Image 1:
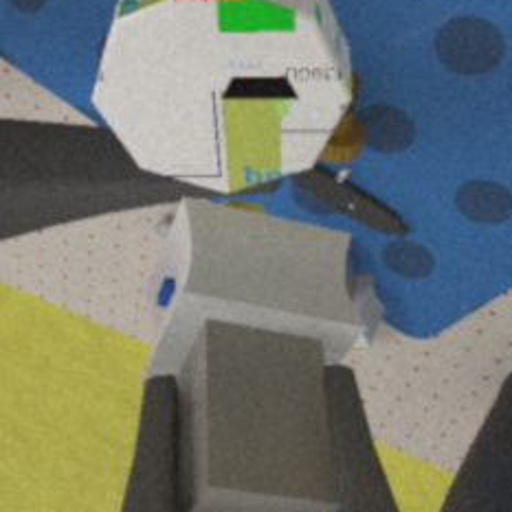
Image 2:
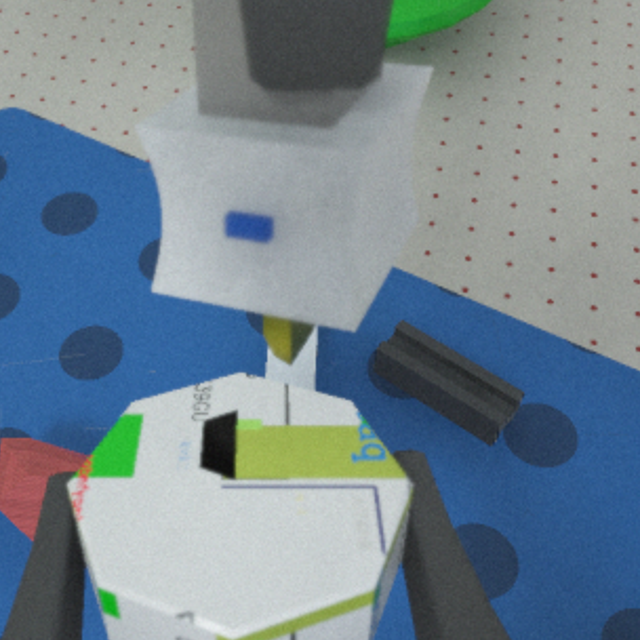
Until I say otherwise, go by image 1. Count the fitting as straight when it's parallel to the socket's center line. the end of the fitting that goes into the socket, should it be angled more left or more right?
right
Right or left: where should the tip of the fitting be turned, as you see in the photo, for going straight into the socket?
right
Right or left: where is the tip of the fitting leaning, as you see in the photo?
left
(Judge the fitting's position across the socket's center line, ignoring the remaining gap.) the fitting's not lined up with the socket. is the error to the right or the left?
to the left
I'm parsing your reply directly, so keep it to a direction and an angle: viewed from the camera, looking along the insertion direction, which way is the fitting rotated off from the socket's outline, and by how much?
clockwise 22°
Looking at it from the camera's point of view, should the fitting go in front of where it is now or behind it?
front
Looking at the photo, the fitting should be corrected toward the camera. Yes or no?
Yes
